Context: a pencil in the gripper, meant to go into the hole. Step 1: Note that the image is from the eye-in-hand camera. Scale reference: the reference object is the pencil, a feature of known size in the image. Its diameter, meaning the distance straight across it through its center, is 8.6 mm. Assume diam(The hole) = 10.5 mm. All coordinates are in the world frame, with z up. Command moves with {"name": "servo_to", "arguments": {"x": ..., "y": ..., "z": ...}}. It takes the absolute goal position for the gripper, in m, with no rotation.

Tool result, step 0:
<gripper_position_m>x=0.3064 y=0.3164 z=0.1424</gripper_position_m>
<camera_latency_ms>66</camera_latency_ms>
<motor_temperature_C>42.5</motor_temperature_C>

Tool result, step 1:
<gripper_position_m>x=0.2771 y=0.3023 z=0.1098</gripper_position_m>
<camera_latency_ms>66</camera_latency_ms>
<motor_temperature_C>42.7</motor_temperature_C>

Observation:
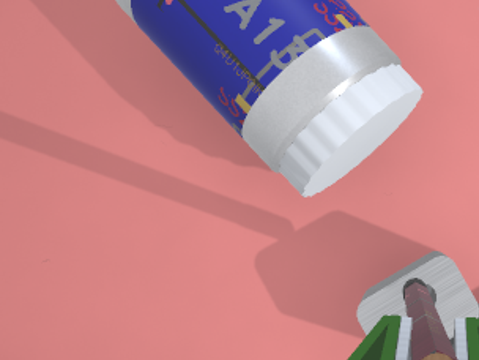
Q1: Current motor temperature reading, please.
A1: 42.7 C
